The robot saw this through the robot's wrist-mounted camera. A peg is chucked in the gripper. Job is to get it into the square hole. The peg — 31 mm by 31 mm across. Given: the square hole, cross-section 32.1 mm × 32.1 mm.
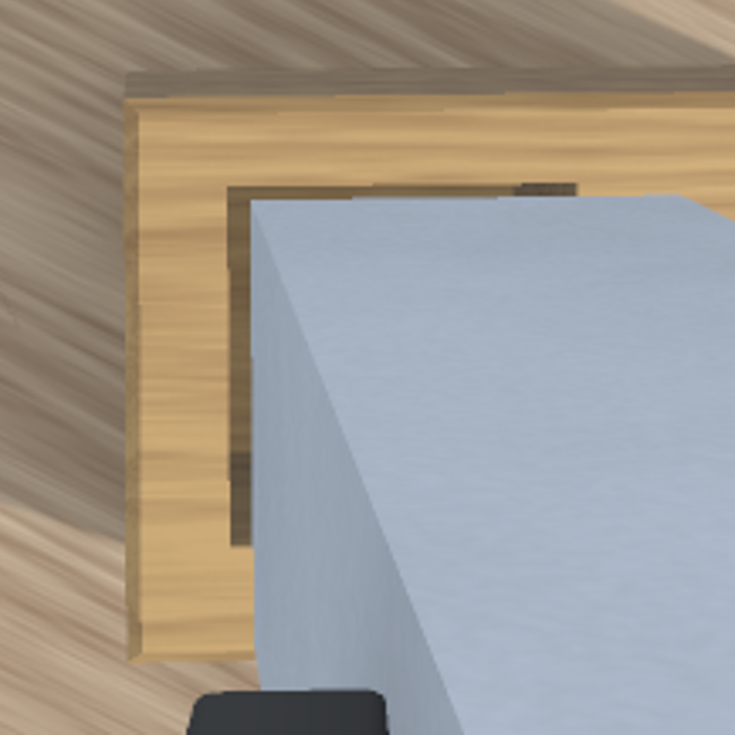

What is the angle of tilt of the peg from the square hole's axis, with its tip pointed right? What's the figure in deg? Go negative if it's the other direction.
0
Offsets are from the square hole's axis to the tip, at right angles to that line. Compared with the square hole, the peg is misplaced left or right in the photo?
Left
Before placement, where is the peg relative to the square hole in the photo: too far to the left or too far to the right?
It's too far to the left.
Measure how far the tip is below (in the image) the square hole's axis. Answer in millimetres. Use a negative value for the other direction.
-4.7
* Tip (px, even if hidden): [466, 413]
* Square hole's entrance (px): [405, 363]
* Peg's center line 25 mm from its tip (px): [531, 509]
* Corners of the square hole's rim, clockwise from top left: [227, 187], [577, 183], [583, 540], [230, 546]
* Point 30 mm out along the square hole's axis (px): [453, 444]
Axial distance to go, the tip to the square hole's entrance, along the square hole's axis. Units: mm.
Hard to tell from nearly end-on: roughly 30 to 51 mm. A look from the side would settle it.
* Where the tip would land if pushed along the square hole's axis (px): [398, 310]
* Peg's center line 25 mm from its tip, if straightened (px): [531, 510]
